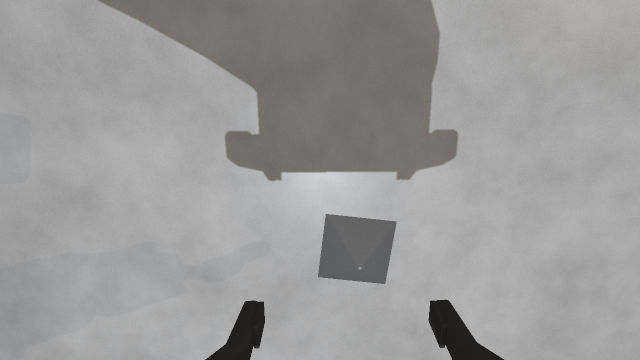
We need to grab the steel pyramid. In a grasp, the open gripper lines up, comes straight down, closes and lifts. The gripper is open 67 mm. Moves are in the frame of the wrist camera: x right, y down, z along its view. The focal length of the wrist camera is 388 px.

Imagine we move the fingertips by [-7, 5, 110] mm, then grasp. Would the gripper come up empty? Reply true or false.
true

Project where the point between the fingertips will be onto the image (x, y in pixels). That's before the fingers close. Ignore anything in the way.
[325, 263]
